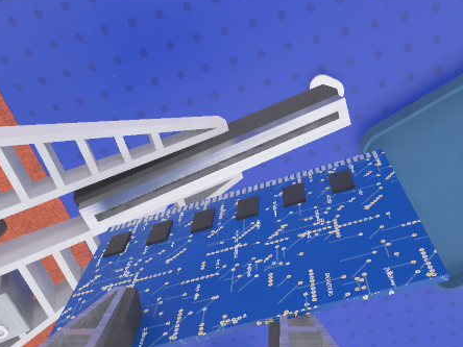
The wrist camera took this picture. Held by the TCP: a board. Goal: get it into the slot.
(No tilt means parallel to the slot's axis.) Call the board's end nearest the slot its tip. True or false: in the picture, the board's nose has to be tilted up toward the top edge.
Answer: False
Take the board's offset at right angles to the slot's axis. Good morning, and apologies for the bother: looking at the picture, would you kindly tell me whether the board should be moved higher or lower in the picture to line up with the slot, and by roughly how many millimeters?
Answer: Higher, by 3.2 mm
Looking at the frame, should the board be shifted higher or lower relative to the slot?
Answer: Higher
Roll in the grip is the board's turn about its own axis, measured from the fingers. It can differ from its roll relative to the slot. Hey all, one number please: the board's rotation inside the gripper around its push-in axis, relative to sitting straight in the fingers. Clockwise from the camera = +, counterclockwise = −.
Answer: -17°
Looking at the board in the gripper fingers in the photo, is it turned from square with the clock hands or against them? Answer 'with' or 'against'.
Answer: against
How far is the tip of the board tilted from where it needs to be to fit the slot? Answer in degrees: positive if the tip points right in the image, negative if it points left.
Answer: +18°
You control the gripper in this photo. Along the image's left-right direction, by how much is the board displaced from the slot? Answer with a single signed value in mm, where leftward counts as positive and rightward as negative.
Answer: -1.1 mm
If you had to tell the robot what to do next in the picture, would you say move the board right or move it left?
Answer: I'd say move it left.
